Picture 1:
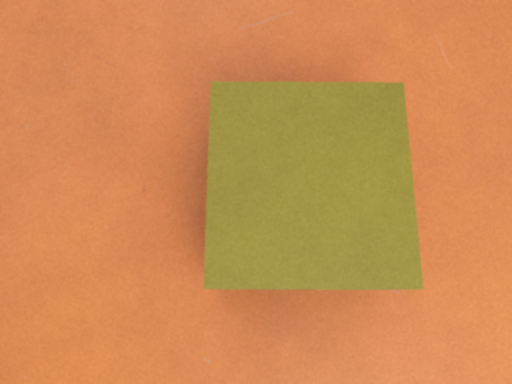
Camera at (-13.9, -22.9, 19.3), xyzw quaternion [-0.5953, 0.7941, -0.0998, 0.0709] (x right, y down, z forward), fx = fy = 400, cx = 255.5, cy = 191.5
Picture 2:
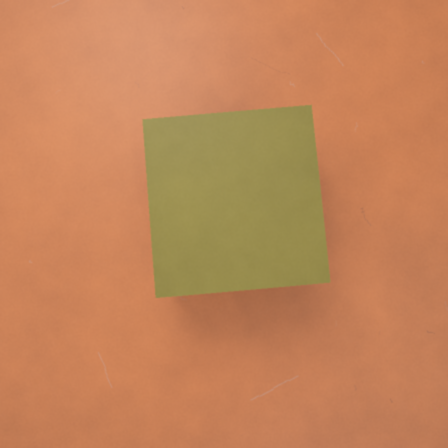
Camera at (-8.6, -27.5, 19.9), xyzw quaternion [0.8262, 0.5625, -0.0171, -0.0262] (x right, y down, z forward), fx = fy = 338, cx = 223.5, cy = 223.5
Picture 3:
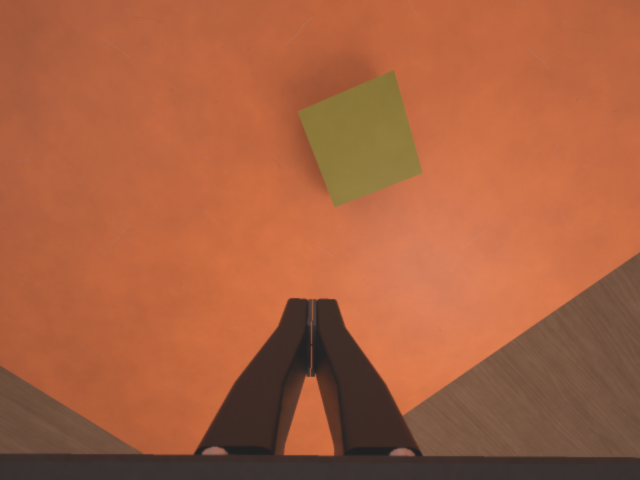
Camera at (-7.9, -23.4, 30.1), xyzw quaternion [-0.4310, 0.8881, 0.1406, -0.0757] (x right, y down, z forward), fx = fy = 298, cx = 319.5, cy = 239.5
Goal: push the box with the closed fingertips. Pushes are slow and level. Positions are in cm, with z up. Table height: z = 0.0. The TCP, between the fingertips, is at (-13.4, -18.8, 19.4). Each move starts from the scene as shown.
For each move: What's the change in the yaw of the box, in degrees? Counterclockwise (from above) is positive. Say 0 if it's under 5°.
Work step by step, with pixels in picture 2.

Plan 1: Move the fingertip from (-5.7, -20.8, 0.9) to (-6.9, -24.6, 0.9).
Center of mass: (233, 205)
Path: (354, 248) to (283, 254)
Looking along the push, its line passes 2.9 cm left of the center of mass.
Pushing on the left turns it clockwise.
Answer: -23

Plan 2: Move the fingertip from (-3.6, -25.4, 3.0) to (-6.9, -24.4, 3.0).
Center of mass: (233, 205)
Path: (301, 324) to (294, 254)
Looking along the push, its line passes 2.8 cm right of the center of mass.
Pushing on the right turns it counterclockwise.
Answer: 16

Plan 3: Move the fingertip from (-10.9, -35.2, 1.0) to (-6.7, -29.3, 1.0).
Center of mass: (233, 205)
Path: (80, 257) to (206, 289)
Looking along the push, its line passes 4.8 cm right of the center of mass.
Pushing on the right turns it counterclockwise.
Answer: 35
